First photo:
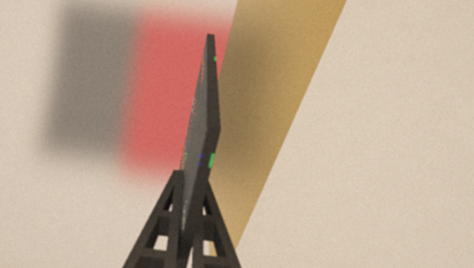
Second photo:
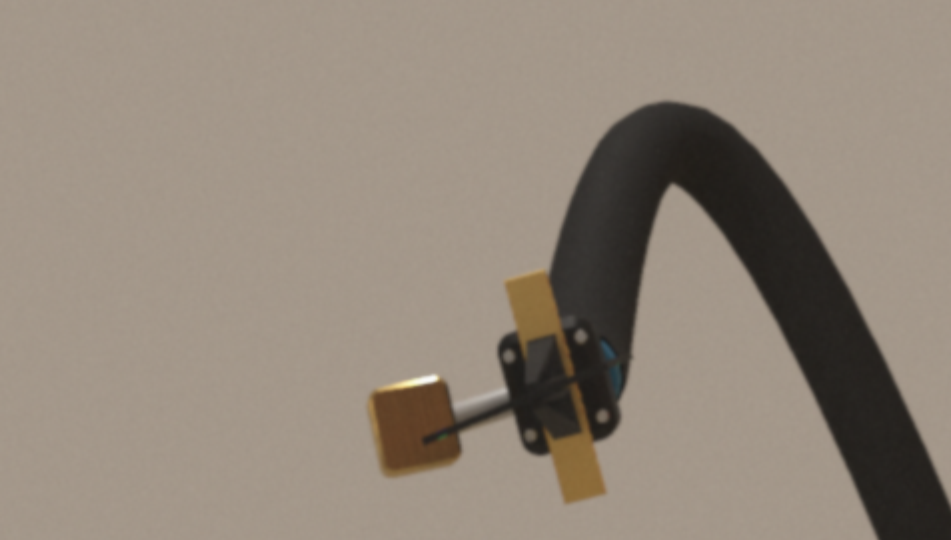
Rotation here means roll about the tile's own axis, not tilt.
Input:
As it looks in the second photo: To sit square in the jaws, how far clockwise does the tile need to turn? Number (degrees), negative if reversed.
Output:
7
